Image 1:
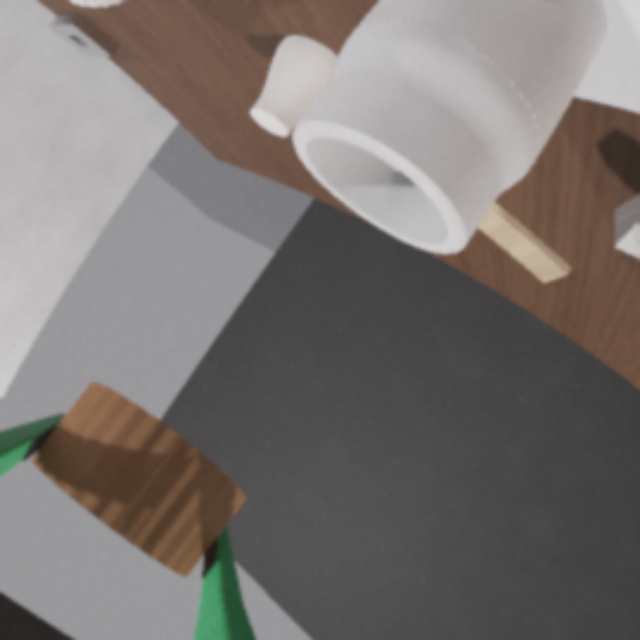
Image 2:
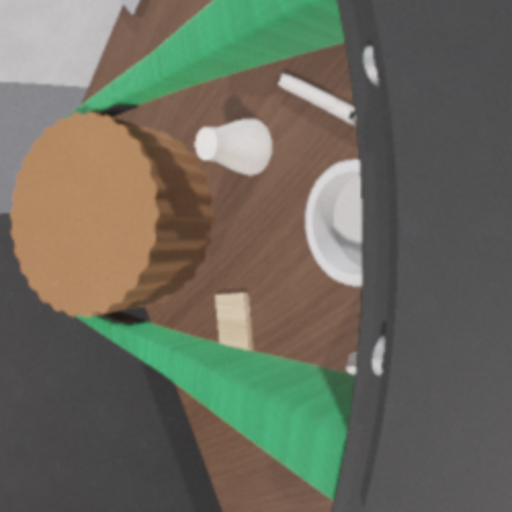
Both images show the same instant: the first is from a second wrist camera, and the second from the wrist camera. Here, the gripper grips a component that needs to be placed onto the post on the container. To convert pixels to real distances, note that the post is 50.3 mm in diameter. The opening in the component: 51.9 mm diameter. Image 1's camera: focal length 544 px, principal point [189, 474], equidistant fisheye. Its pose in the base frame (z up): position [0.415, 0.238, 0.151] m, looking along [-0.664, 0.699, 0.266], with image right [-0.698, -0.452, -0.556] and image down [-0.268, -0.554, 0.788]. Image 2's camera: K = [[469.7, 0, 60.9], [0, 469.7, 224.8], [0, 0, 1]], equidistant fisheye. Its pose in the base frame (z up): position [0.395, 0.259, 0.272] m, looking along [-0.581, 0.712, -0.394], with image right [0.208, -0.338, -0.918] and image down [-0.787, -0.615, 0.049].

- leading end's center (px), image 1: [167, 442]
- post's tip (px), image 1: [376, 192]
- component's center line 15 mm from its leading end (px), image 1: [136, 482]
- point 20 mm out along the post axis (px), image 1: [332, 253]
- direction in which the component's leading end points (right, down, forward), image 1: [0.60, -0.80, 0.09]
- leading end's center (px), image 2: [135, 217]
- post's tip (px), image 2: [351, 223]
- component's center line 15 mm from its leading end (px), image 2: [105, 215]
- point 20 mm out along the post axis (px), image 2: [324, 225]
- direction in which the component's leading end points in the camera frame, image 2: [0.72, 0.02, 0.69]
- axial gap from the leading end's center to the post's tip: 88.0 mm
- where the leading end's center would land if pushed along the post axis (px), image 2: [302, 209]
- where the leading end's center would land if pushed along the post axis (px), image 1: [336, 199]

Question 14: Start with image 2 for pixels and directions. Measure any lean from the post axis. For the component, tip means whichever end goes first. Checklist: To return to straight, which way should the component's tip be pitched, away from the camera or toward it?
The tip should be pitched 20° toward the camera.

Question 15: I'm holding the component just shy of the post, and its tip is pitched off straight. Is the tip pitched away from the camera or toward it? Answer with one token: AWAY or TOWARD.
AWAY

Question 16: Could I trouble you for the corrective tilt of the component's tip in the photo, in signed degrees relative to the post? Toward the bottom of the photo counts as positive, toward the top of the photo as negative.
-3°

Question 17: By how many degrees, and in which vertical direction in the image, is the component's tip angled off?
3° down

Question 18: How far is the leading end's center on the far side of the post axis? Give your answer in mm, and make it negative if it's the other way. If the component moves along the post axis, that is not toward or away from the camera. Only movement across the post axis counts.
25.5

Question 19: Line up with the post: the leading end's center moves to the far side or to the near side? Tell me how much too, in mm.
25.5 mm to the near side

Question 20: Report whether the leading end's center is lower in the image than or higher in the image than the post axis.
higher

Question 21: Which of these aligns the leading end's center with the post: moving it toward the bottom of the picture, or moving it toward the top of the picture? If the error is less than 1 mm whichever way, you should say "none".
down

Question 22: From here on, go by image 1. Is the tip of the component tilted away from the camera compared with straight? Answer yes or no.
yes

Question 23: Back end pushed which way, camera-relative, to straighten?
Away from the camera.

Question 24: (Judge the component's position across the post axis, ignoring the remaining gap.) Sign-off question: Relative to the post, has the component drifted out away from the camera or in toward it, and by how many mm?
Out away from the camera, 25.4 mm

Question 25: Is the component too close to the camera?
No.
